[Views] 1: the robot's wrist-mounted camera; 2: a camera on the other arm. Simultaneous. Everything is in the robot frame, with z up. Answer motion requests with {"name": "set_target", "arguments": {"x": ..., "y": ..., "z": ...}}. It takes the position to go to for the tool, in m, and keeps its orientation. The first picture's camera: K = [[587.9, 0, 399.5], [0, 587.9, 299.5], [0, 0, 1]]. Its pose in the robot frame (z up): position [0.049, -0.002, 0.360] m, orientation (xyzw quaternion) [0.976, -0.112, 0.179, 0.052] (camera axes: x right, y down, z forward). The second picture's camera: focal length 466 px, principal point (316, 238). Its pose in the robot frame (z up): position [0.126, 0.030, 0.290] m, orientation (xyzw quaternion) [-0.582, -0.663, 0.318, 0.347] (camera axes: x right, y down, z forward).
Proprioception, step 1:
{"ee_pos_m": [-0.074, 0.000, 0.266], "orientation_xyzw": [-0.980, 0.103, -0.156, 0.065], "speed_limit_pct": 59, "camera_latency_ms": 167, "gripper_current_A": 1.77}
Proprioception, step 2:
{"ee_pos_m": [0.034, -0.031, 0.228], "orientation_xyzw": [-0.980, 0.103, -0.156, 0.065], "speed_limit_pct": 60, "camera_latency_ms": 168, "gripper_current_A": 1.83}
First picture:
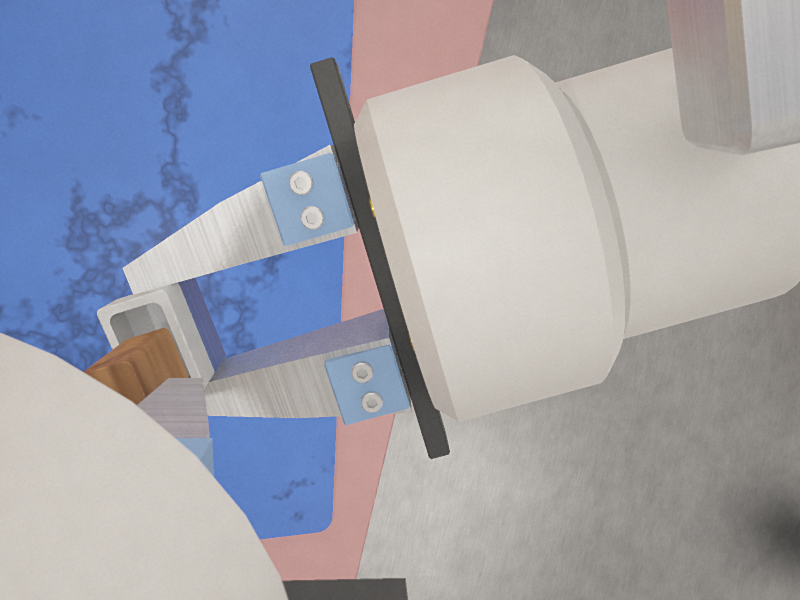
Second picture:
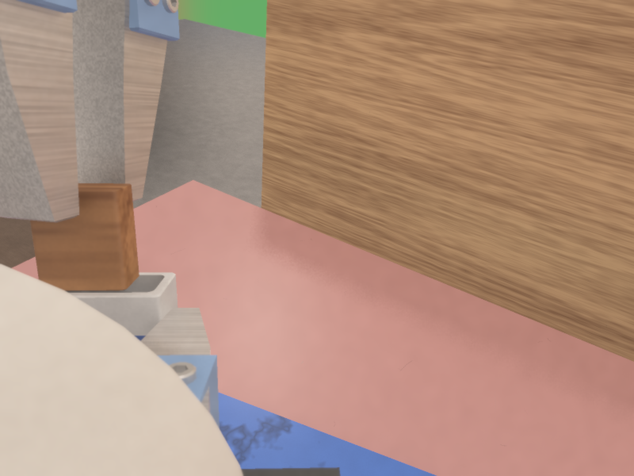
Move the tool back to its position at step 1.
{"name": "set_target", "arguments": {"x": -0.074, "y": 0.000, "z": 0.266}}
